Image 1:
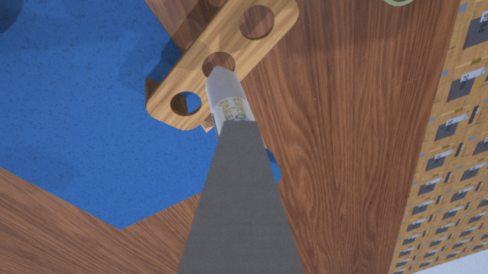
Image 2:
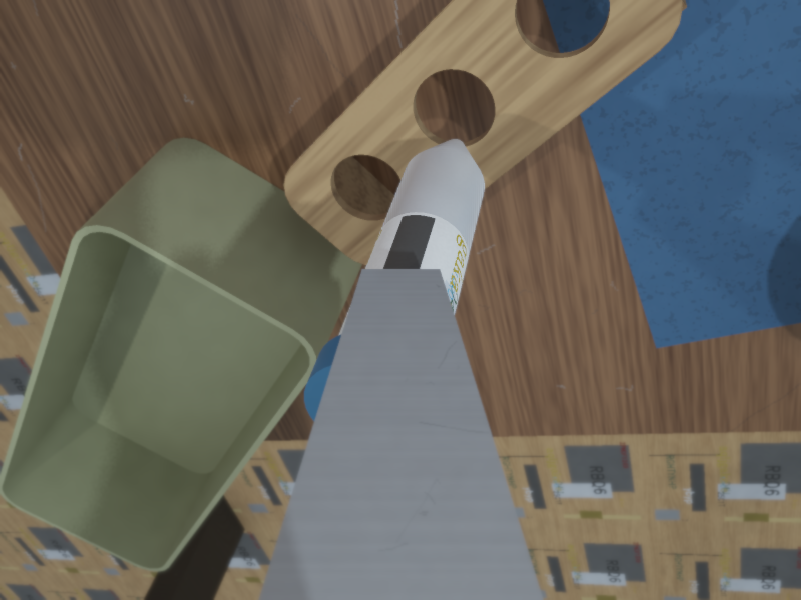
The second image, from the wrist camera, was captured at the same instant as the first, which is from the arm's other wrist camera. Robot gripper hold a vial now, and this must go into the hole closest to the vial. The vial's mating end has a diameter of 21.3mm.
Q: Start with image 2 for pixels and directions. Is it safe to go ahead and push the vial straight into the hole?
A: No. Swing the vial's tail end 2.8° nearer to the camera, pivoting on its tip. Move the vial 4.1 mm to the left and 4.8 mm nearer to the camera. Then push it straight in.
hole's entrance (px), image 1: (218, 66)
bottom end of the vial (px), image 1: (217, 69)
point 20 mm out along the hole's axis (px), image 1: (223, 83)
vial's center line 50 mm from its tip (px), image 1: (232, 115)
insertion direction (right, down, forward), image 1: [-0.21, -0.69, 0.69]
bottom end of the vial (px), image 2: (455, 147)
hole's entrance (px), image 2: (453, 109)
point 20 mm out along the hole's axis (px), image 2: (441, 141)
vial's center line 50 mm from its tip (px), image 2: (420, 256)
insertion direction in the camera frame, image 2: [0.21, -0.62, 0.76]
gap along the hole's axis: 11.7 mm
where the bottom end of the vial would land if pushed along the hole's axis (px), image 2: (461, 129)
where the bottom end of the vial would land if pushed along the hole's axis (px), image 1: (214, 60)
